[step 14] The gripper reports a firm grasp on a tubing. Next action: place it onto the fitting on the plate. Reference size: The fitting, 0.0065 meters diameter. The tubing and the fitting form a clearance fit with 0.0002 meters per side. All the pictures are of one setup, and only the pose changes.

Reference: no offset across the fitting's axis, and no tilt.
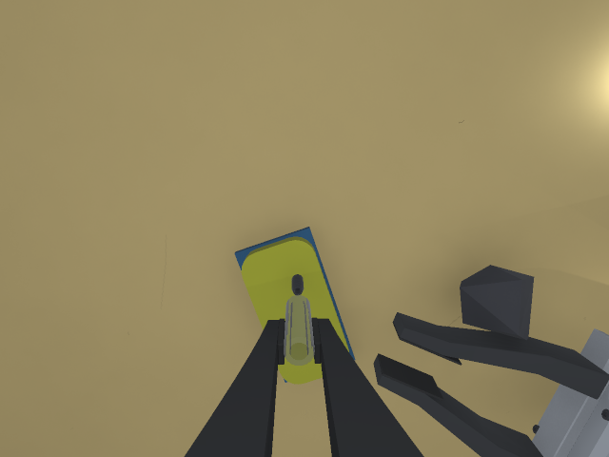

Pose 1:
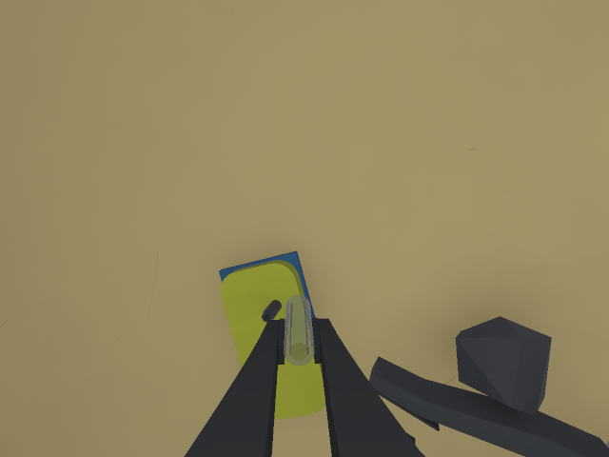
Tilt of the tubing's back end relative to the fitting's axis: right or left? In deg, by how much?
Right, 11 degrees
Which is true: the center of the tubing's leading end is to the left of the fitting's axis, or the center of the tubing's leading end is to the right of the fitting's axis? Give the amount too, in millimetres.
Right, 16.2 mm
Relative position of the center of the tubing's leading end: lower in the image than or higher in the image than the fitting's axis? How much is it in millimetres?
Higher, 7.8 mm
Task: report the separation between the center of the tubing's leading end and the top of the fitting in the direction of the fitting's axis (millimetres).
3.6 mm

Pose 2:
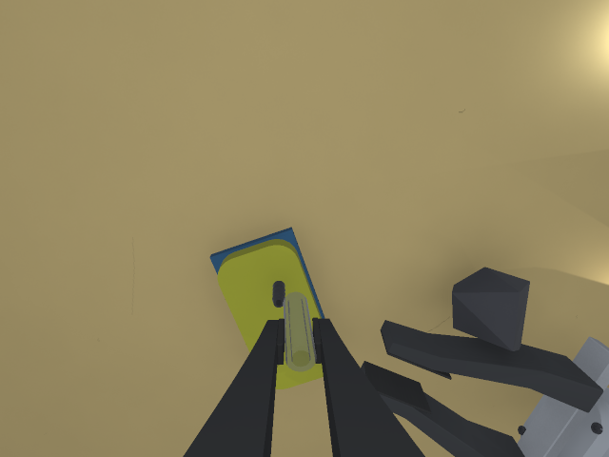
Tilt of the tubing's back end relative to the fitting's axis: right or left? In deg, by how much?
Right, 1 degree
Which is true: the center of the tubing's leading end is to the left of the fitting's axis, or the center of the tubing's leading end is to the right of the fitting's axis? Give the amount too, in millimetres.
Right, 7.7 mm
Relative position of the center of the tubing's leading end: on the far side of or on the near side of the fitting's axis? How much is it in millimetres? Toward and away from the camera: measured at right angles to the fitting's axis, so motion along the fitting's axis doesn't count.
Near side, 2.4 mm
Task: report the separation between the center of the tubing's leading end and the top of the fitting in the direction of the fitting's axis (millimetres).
4.5 mm

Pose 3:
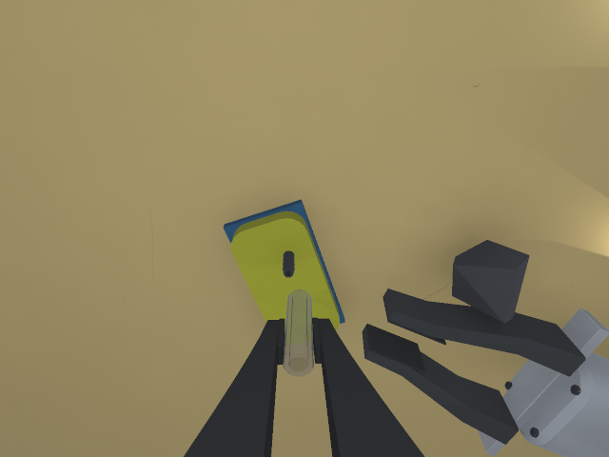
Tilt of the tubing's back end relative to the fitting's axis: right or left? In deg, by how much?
Left, 2 degrees
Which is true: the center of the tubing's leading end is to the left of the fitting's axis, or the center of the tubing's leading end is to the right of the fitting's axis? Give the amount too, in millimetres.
Right, 5.3 mm
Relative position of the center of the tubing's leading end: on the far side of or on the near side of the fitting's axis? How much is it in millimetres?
Far side, 0.6 mm
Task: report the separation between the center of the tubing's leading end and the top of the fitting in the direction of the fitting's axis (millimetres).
20.8 mm

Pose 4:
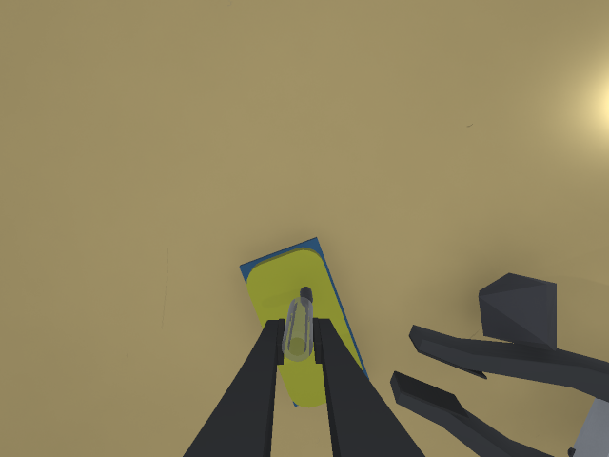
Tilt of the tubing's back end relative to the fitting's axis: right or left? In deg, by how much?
Left, 3 degrees
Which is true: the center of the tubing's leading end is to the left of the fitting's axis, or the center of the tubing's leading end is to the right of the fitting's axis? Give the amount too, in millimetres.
Left, 2.9 mm
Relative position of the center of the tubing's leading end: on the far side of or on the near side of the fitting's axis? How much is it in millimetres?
Far side, 0.1 mm
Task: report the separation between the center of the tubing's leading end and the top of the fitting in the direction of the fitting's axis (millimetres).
7.5 mm

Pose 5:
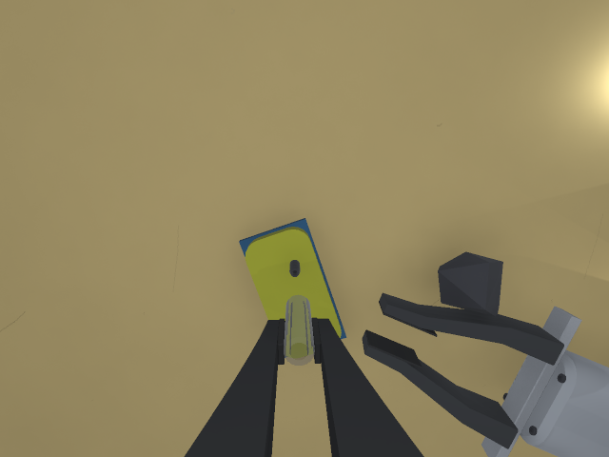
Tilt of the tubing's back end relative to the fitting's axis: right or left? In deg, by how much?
0 degrees
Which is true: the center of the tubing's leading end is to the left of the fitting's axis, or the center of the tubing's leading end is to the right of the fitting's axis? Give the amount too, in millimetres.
Right, 1.4 mm
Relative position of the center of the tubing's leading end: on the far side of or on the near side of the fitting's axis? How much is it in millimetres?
Far side, 0.6 mm
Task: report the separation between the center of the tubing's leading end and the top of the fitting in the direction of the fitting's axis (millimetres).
48.3 mm

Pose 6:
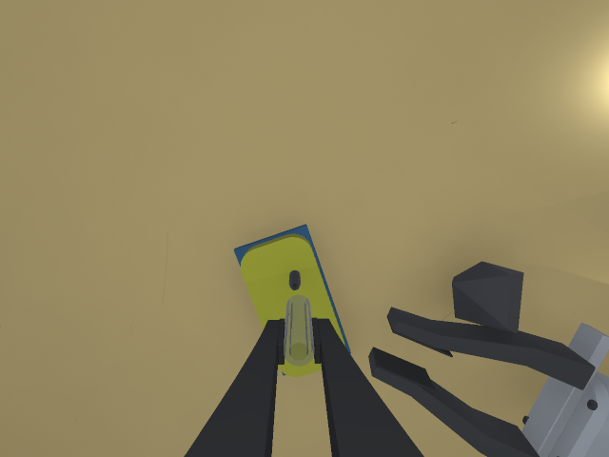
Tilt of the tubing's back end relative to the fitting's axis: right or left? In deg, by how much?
0 degrees
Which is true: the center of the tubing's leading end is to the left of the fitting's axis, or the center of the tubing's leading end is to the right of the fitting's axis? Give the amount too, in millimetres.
Right, 1.7 mm
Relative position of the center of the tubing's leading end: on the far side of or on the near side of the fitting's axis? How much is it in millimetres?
0.0 mm
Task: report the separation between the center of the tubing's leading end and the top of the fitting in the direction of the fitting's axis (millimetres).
26.7 mm

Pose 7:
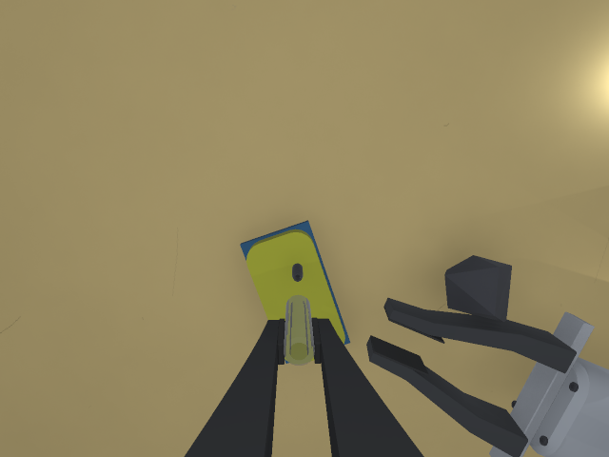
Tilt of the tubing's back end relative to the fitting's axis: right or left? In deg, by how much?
0 degrees
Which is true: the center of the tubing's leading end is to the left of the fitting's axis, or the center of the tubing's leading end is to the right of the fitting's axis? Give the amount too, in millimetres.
Left, 0.1 mm
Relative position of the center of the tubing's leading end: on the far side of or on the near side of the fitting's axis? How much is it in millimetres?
0.0 mm
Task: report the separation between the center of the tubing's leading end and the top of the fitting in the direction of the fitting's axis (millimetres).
41.4 mm
